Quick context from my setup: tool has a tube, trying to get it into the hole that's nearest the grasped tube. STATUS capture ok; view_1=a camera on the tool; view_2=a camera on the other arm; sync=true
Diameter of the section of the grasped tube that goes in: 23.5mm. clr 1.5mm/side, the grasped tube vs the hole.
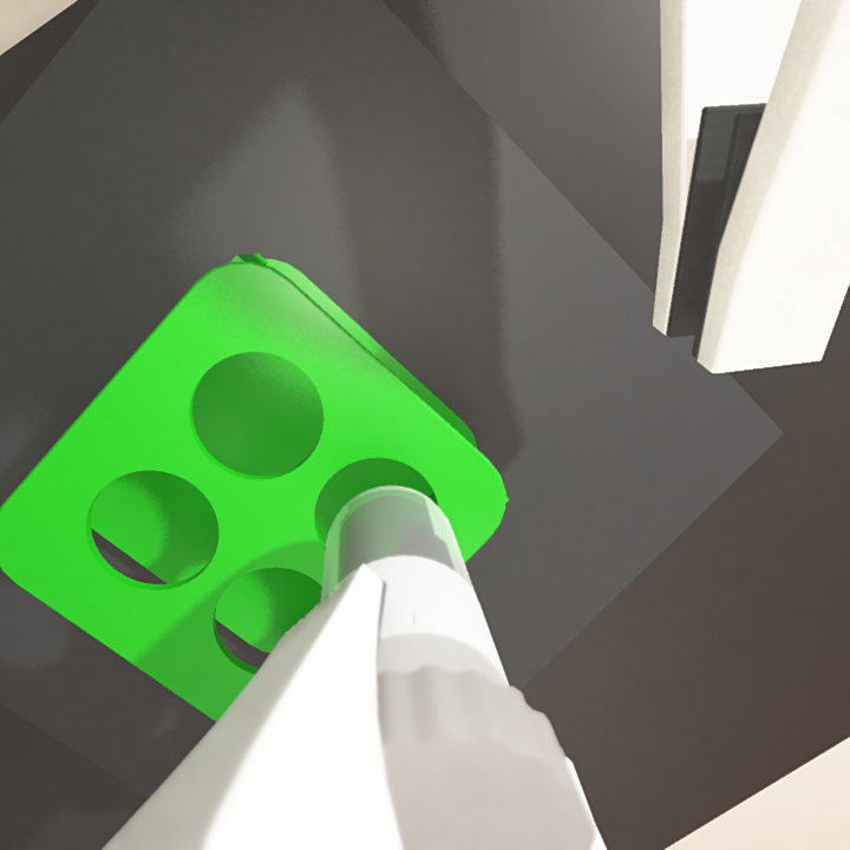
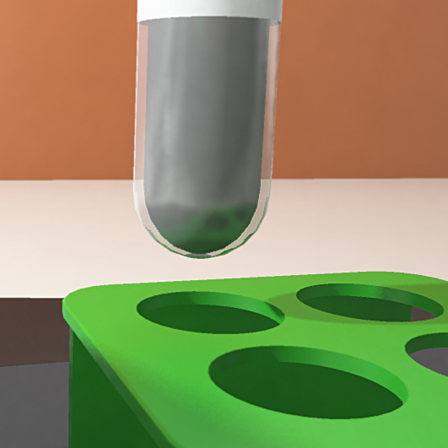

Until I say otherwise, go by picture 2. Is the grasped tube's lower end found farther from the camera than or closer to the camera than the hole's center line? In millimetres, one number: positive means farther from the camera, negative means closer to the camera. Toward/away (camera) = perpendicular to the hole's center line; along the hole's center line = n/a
-1
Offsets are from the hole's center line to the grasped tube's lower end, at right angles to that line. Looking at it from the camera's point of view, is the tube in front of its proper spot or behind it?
front
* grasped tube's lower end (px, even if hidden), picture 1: [387, 526]
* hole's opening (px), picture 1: [377, 517]
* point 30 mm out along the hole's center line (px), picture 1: [383, 582]
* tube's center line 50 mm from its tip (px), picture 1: [407, 675]
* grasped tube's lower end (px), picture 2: [198, 256]
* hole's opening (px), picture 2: [209, 310]
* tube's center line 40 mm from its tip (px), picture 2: [208, 21]
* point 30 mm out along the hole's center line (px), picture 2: [217, 143]
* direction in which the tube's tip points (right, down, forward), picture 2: [-0.02, 0.98, 0.18]
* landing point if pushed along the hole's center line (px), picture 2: [195, 311]
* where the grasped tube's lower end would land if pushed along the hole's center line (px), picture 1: [385, 507]
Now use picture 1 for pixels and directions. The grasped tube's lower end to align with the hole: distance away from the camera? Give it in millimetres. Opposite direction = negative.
2
